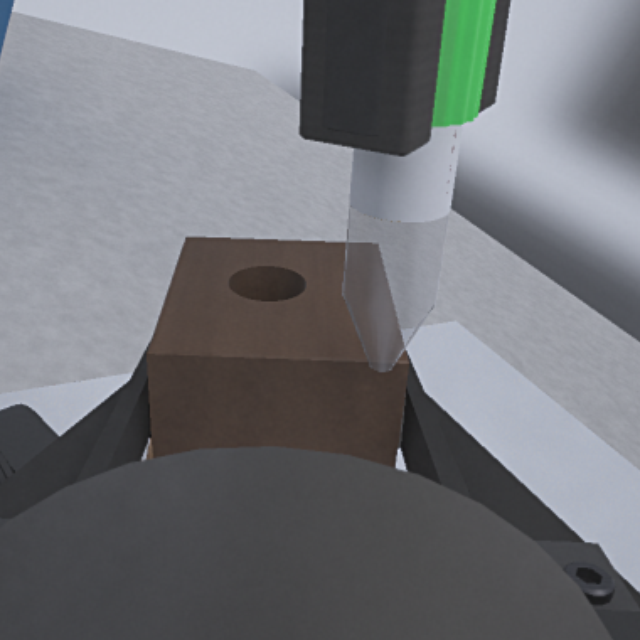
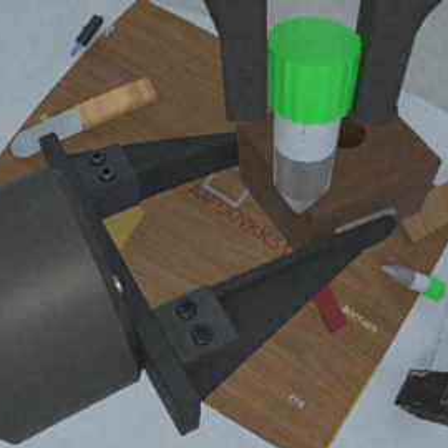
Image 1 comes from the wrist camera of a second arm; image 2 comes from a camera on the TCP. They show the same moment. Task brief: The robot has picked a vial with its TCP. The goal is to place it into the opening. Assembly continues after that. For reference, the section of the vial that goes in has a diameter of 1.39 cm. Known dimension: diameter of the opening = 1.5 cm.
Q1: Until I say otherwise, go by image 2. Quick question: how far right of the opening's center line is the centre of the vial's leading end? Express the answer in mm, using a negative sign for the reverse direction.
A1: -9.0
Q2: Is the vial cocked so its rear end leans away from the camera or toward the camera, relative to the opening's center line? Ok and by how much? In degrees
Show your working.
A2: If it were straight, the vial would be seen about 36° from end-on
It's seen about 36° from end-on
Its rear end leans 36 - 36 = 0°
=> 0 degrees
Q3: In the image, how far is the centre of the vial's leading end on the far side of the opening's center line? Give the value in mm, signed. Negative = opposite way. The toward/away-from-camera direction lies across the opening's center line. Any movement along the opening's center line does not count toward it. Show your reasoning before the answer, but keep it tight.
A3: Image 2: tip at (298, 208), opening at (341, 131)
Image 1: tip at (380, 365), opening at (267, 282)
Let g be the gap along the axis, d the offset away from image 2's camera, and s the offset to the right in image 2
s ≈ -9.0 mm
In image 2 it looks -22.7 mm out along the axis: 0.71 g + 0.7 d + 0.03 s = -22.7
In image 1 it looks 18.2 mm across the axis (right is positive): -0.75 d + 0.66 s = 18.2
Solving: g = 0.1 mm, d = -32.2 mm
=> -32.2
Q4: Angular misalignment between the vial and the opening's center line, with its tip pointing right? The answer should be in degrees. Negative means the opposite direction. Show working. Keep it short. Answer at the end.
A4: Tip at (298, 208)
50 mm back along its center line: (312, 60)
If it were straight, that would be at (312, 60)
The difference has a component of 0.0 px right
At about 5.34 px/mm, that's 0.0 / 5.34 = 0.0 mm
Its rear end leans asin(0.0 / 50) = 0° that way
=> 0
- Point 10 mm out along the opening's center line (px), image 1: (268, 234)
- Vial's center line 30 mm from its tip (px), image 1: (401, 183)
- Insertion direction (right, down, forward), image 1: [-0.03, 0.89, 0.45]
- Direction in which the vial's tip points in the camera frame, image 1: [-0.03, 0.89, 0.45]
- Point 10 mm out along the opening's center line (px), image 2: (346, 107)
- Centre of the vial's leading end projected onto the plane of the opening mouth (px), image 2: (298, 208)
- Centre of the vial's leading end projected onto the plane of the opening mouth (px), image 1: (380, 366)
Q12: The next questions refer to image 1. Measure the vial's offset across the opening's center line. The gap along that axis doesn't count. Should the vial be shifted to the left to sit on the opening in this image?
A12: Yes
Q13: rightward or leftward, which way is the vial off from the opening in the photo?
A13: rightward
